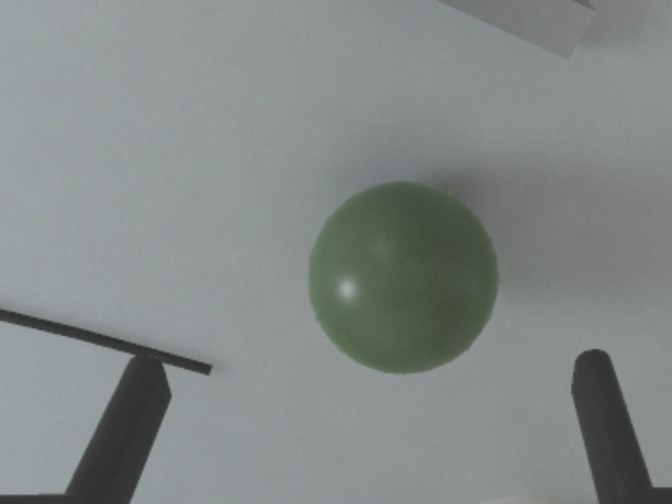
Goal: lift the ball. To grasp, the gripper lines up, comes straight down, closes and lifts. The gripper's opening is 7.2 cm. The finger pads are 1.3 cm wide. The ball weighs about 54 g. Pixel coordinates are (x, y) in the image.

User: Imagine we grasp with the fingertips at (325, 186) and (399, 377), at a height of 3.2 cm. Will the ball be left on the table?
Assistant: No
